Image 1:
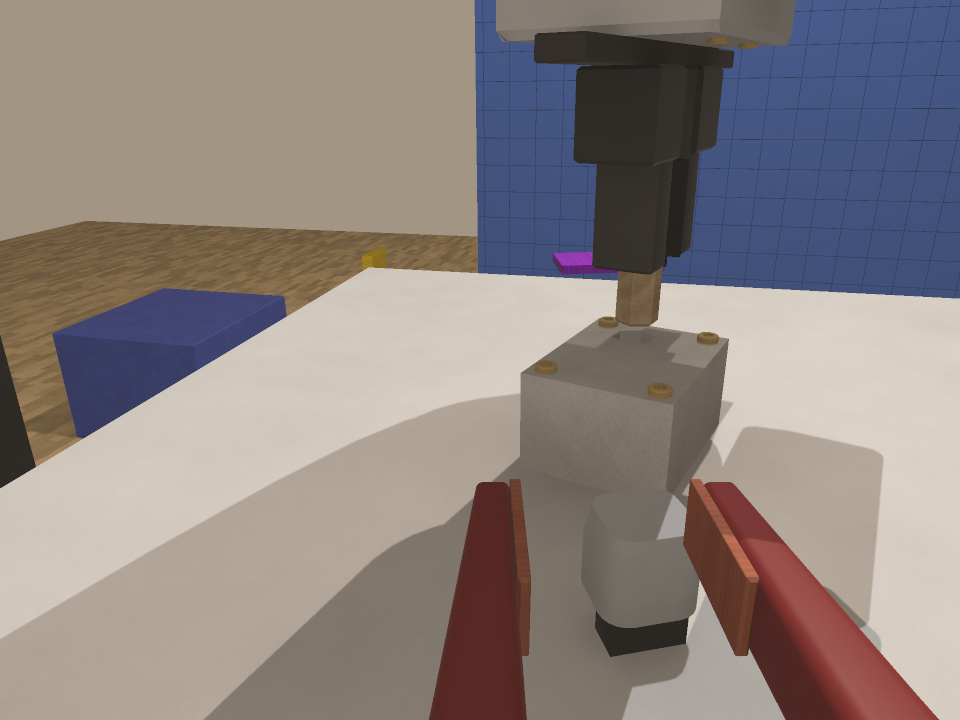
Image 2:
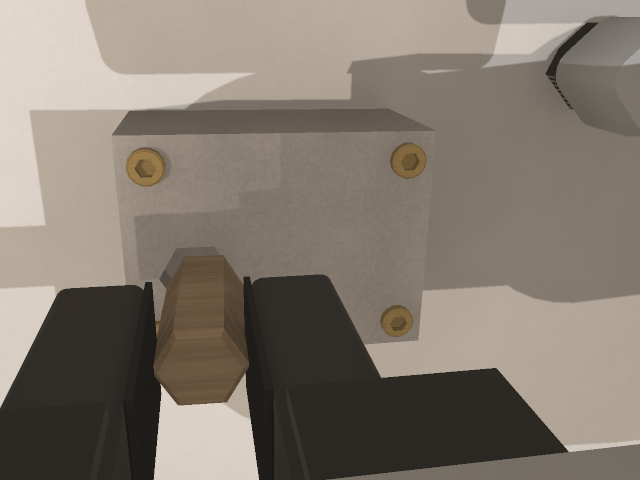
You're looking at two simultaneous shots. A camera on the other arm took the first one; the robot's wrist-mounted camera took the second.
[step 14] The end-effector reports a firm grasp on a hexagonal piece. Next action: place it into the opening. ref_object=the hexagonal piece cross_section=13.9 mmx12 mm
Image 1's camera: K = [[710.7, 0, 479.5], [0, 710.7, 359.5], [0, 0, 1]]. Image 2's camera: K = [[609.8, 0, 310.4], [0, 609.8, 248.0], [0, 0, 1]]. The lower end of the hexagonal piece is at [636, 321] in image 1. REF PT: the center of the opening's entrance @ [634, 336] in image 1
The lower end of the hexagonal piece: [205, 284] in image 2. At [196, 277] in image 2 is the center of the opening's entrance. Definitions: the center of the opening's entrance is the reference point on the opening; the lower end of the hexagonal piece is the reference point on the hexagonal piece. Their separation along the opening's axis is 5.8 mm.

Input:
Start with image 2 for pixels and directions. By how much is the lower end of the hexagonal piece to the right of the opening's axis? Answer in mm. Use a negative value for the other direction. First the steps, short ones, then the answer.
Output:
Tip at [205, 284], opening at [196, 277]
Gap along the axis ≈ 5.8 mm
Pushed straight in, it lands at [204, 272]
Its miss has a component of 8.2 px to the right
Scale that way ≈ 5.25 px/mm
Offset = 8.2 / 5.25 = 1.6 mm
Answer: 1.6
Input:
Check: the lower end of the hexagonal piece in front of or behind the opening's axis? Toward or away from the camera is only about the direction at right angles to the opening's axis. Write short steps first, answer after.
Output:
Image 2: tip at [205, 284], opening at [196, 277]
Image 1: tip at [636, 321], opening at [634, 336]
Let g be the gap along the axis, d the offset away from image 2's camera, and s the offset to the right in image 2
s ≈ 1.6 mm
In image 2 it looks 1.3 mm out along the axis: 0.39 g + 0.92 d - 0.02 s = 1.3
In image 1 it looks 4.9 mm out along the axis: 0.95 g + 0.11 d - 0.31 s = 4.9
Solving: g = 5.8 mm, d = -1.0 mm
Answer: In front
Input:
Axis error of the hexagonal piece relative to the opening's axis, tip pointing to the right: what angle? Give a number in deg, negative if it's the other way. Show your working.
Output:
Tip at [205, 284]
20 mm back along its center line: [202, 336]
If it were straight, that would be at [207, 336]
The difference has a component of 5.1 px to the left
At about 6.57 px/mm, that's 5.1 / 6.57 = 0.8 mm
Its rear end leans asin(0.8 / 20) = 2° that way, so its tip points to the right
Answer: 2
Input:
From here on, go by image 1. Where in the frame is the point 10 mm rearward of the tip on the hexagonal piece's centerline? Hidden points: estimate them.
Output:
[638, 292]
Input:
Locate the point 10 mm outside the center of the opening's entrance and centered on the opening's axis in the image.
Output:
[636, 307]
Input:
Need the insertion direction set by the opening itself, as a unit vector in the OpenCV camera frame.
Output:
[0.01, 0.93, 0.36]
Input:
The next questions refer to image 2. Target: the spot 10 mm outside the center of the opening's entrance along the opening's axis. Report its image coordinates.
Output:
[197, 299]
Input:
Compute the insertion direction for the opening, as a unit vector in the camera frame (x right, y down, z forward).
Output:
[-0.18, -0.35, 0.92]
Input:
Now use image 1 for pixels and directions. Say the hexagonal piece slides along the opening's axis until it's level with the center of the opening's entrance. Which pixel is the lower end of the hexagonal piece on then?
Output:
[635, 338]
